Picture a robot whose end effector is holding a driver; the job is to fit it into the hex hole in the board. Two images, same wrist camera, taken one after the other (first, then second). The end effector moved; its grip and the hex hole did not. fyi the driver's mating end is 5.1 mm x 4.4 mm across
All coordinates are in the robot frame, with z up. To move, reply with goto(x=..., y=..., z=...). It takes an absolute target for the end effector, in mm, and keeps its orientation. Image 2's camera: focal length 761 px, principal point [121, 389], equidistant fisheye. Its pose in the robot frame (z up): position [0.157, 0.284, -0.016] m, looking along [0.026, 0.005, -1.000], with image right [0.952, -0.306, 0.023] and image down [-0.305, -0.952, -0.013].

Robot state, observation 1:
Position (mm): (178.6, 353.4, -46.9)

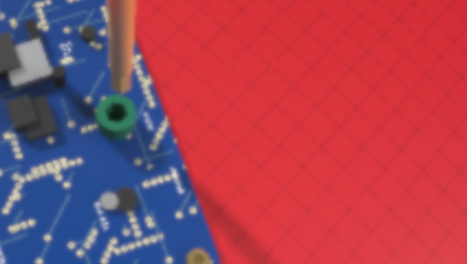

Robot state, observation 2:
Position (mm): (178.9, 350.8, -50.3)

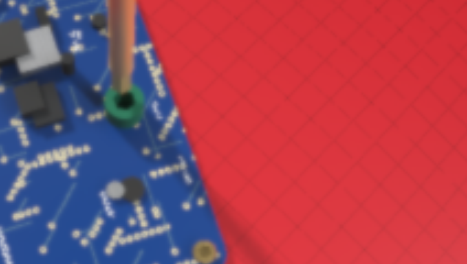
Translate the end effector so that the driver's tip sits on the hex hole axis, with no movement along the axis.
goto(x=179.0, y=348.3, z=-50.3)

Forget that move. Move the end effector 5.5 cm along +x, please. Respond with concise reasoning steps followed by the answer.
Now at (178.9, 350.8, -50.3)
Move by (55.0, 0.0, 0.0)
x: 178.9 + 55.0 = 233.9
y: 350.8 + 0.0 = 350.8
z: -50.3 + 0.0 = -50.3
So: goto(x=233.9, y=350.8, z=-50.3)
